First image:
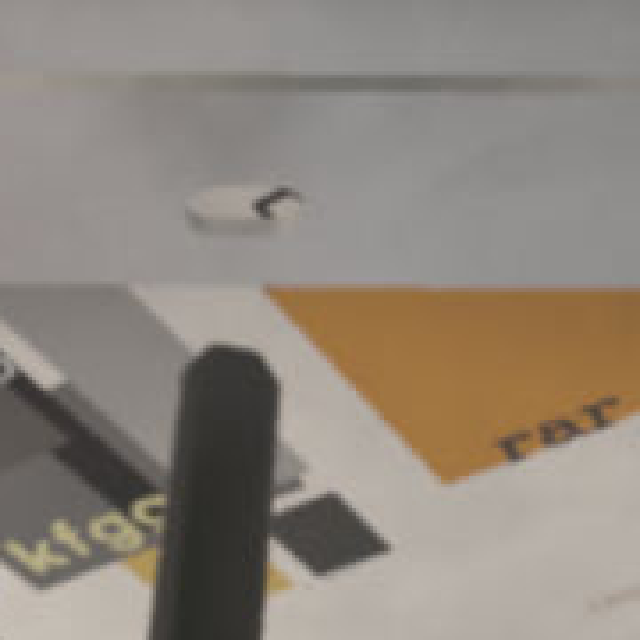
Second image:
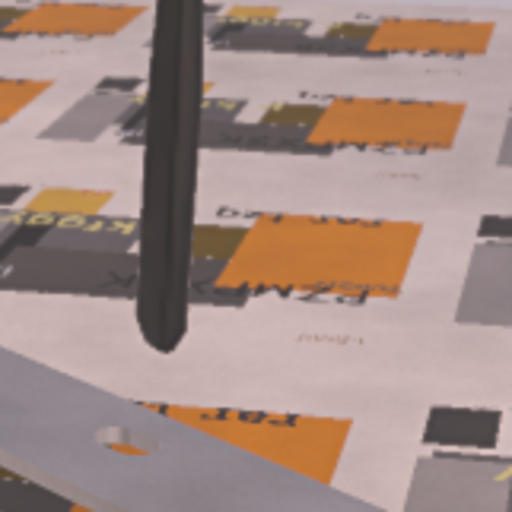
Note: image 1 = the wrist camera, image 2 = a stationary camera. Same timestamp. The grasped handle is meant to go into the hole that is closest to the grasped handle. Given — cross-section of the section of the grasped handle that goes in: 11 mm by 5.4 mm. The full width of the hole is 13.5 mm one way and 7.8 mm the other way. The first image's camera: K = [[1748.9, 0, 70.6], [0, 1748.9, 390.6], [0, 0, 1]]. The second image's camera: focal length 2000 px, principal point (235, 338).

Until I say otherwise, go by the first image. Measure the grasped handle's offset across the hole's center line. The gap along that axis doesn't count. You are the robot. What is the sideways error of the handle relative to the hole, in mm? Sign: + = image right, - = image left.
-2.4 mm
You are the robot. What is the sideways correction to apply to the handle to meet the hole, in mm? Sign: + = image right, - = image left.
+2.4 mm
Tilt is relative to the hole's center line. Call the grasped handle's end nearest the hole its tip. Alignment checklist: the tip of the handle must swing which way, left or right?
left
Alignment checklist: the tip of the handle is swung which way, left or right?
right
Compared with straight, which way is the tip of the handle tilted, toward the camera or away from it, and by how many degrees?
Away from the camera, 2.9°
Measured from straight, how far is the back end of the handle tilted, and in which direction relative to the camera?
2.9°, toward the camera
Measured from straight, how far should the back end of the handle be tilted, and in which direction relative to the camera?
2.9°, away from the camera
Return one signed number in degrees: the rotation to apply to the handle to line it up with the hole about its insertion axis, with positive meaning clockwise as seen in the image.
-8.2
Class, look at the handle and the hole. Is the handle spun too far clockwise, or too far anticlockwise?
clockwise
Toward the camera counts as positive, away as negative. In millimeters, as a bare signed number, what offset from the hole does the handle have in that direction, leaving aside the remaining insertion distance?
-5.7
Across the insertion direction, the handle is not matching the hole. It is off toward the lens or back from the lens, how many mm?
Back from the lens, 5.7 mm.
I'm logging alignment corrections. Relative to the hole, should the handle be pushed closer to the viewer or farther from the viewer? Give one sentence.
It should be pushed closer to the viewer.
